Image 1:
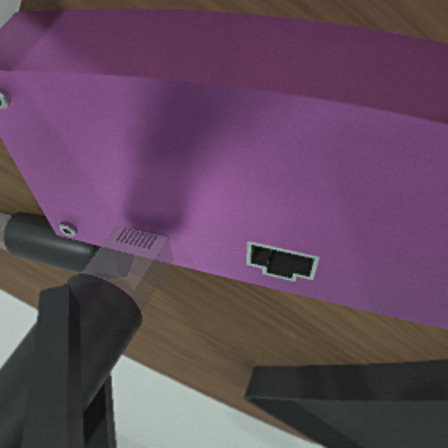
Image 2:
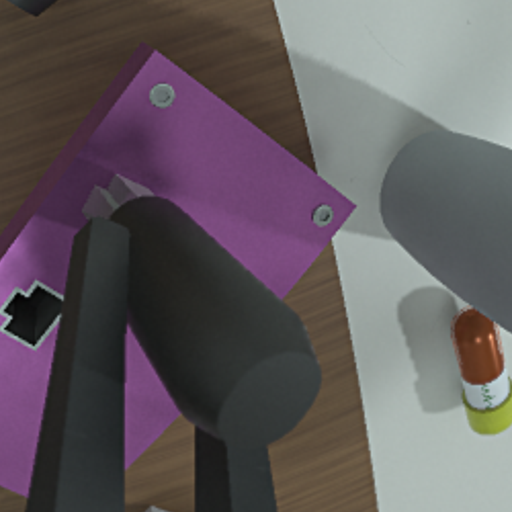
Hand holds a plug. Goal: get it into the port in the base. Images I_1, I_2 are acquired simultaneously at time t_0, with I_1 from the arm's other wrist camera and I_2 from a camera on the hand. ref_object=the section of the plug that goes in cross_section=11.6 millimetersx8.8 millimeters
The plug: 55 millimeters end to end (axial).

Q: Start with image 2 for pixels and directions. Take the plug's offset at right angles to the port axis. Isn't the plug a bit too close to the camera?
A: Yes
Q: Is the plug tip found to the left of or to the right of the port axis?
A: Right
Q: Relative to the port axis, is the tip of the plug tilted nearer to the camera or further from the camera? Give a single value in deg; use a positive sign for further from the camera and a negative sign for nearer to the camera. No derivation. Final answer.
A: 0
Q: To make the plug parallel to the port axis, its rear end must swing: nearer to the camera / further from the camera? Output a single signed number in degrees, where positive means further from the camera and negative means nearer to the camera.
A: 0
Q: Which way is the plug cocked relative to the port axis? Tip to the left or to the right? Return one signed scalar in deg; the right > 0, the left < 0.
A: -10
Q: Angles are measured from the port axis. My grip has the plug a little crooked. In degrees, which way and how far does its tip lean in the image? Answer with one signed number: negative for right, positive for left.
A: 10°
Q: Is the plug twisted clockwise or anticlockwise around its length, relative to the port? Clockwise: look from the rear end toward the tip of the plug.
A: Anticlockwise
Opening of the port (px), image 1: (281, 260)
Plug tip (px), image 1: (145, 241)
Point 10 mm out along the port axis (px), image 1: (268, 309)
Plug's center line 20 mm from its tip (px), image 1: (92, 320)
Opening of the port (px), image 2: (35, 316)
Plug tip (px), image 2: (115, 209)
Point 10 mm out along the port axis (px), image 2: (33, 345)
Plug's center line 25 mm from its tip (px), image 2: (164, 272)
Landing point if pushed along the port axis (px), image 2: (114, 205)
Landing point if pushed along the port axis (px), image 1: (149, 233)
